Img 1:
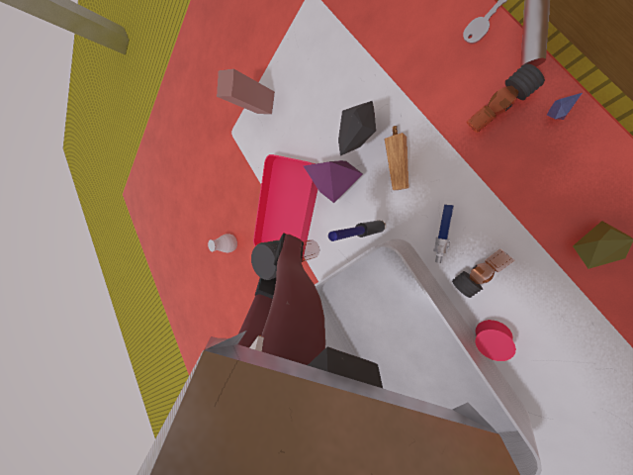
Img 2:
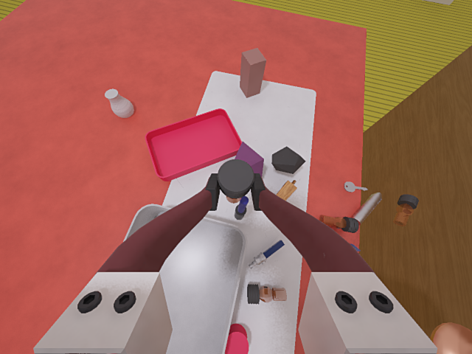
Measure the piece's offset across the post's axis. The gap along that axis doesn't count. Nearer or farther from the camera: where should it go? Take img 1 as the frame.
nearer
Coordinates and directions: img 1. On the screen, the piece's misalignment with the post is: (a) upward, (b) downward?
(b) downward
